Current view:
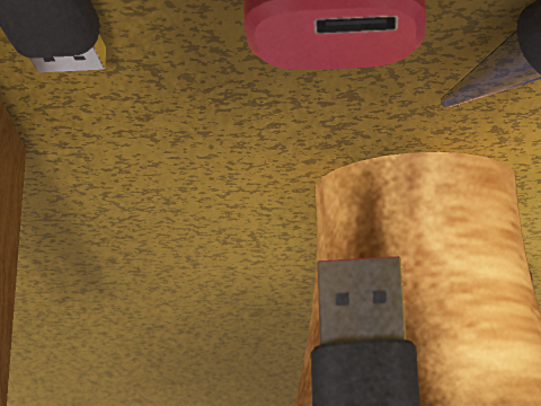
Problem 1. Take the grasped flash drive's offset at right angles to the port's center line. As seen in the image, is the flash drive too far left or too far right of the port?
Too far left

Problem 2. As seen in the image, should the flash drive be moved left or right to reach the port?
Right

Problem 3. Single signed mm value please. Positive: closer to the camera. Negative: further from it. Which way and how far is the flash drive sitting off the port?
-1.4
